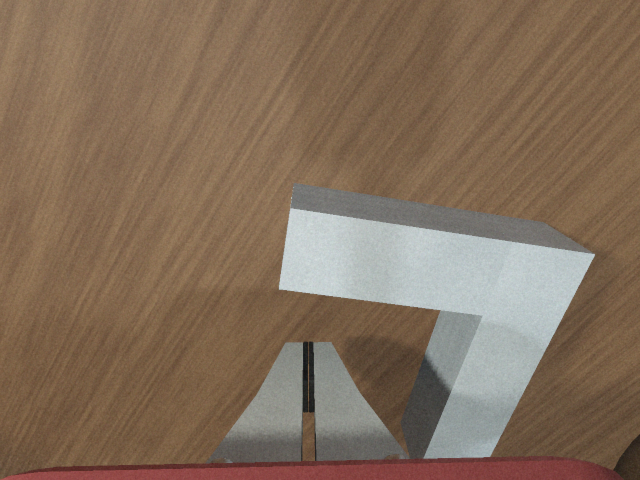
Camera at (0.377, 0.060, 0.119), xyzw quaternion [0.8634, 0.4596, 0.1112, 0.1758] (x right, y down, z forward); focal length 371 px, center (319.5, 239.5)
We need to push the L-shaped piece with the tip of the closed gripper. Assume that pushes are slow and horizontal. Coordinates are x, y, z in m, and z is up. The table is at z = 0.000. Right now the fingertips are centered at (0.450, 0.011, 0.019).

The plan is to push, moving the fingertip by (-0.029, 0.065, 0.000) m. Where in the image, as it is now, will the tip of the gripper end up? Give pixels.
(442, 182)

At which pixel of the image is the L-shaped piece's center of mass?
(444, 319)

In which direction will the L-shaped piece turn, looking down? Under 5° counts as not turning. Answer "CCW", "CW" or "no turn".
CW
